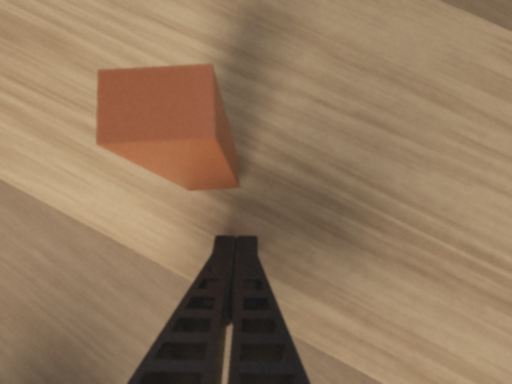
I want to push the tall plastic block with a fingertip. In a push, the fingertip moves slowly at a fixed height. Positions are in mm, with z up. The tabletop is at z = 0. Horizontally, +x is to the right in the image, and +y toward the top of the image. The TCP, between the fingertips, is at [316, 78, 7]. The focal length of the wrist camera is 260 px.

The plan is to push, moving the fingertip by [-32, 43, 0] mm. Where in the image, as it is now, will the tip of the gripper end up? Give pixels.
[176, 162]

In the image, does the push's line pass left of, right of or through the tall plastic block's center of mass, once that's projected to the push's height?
Left of it

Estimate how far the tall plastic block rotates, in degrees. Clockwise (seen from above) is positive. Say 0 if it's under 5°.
33
